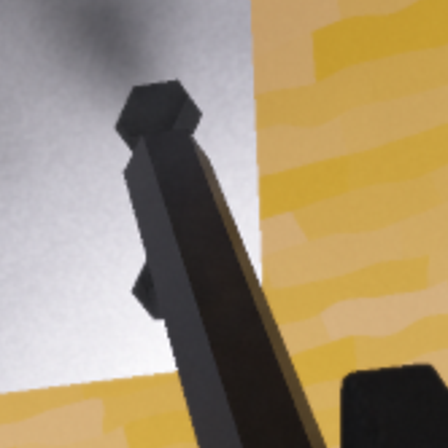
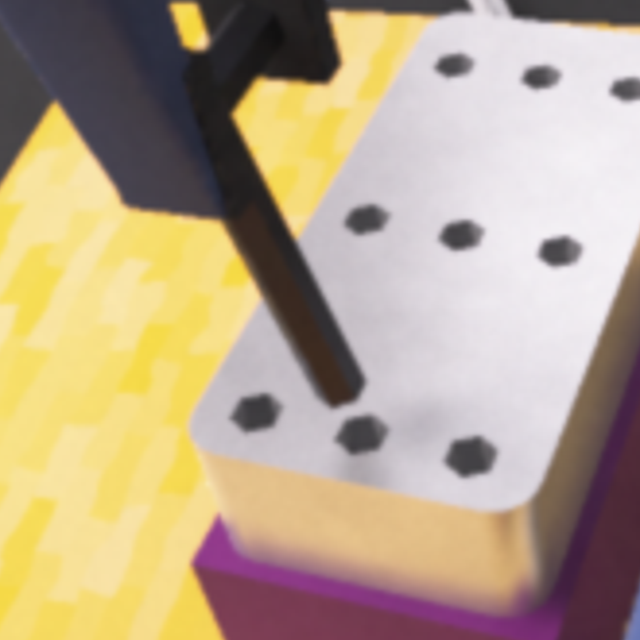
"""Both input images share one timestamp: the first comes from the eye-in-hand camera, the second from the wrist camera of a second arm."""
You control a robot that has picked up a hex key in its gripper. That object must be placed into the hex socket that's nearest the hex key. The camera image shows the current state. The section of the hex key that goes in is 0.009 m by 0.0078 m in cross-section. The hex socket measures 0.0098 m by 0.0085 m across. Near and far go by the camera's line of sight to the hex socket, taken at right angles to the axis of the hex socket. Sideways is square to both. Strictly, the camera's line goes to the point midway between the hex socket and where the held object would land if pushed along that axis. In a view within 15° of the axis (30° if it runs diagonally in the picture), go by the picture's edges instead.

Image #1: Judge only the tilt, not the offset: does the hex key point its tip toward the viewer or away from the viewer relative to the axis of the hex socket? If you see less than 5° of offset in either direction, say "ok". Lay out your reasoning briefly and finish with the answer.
If it were straight, the hex key would be seen about 18° from end-on
It's seen about 29° from end-on
Its back end leans 29 - 18 = 11° away from the viewer, so its tip points toward the viewer
So: Toward
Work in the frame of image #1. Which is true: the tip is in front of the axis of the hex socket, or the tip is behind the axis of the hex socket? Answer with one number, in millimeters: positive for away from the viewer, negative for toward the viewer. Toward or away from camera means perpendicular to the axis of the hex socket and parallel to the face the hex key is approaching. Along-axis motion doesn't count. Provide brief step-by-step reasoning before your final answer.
Image #1: tip at (165, 163), hex socket at (158, 121)
Image #2: tip at (343, 391), hex socket at (361, 434)
Let g be the gap along the axis, d the offset away from image #1's camera, and s the offset to the right in image #1
s ≈ -1.1 mm
In image #1 it looks 4.2 mm out along the axis: 0.27 g + 0.96 d + 0.02 s = 4.2
In image #2 it looks 7.6 mm out along the axis: 0.66 g + 0.18 d - 0.73 s = 7.6
Solving: g = 9.9 mm, d = 1.6 mm
So: 1.6
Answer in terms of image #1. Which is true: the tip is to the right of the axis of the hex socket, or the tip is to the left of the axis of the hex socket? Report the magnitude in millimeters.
Left, 1.1 mm
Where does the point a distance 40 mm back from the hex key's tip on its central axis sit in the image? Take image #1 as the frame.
(245, 398)
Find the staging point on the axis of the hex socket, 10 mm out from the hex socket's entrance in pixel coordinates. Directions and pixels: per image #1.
(169, 145)
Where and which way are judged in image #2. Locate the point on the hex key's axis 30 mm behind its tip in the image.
(274, 260)
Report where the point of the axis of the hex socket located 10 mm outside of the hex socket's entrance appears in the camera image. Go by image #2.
(352, 396)
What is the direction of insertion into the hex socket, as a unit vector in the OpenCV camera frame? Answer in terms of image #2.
[0.06, 0.65, 0.76]
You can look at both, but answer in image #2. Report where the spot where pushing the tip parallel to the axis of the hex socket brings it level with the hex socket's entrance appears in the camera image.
(353, 429)
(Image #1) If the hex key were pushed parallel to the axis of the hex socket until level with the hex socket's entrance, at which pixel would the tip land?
(154, 138)
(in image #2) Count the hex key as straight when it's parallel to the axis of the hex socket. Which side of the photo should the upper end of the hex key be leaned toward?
The right.
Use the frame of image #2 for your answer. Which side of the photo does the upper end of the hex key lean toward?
The left.
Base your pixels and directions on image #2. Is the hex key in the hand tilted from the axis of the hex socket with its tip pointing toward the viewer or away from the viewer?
Toward
